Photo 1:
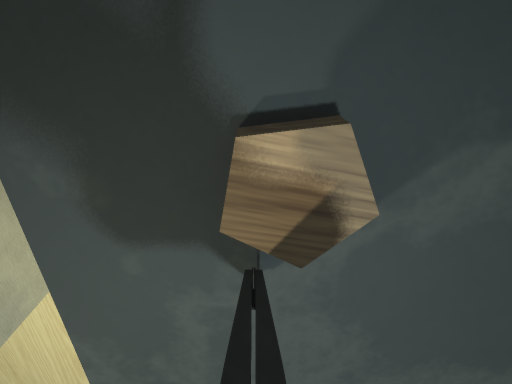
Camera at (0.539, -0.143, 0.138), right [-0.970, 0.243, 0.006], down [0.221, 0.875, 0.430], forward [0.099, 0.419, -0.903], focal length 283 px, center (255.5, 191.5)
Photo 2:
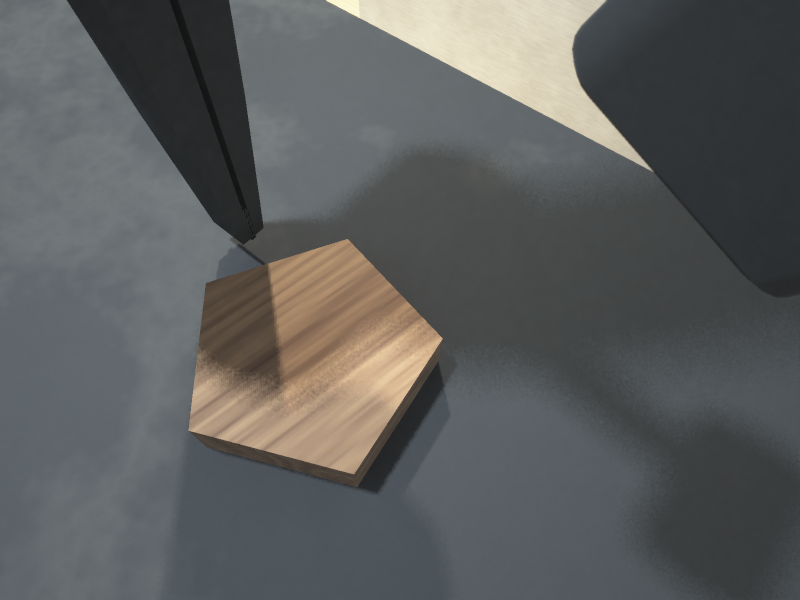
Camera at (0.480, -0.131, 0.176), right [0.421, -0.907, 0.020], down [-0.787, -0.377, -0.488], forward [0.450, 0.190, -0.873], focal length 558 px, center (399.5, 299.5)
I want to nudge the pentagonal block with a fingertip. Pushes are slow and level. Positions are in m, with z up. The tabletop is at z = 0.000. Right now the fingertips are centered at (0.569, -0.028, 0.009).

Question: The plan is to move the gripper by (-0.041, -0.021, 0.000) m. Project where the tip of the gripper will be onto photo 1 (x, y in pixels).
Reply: (316, 234)

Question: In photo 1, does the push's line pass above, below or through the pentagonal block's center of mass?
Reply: Below it

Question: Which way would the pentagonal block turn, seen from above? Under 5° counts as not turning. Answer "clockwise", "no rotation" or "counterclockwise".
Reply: counterclockwise
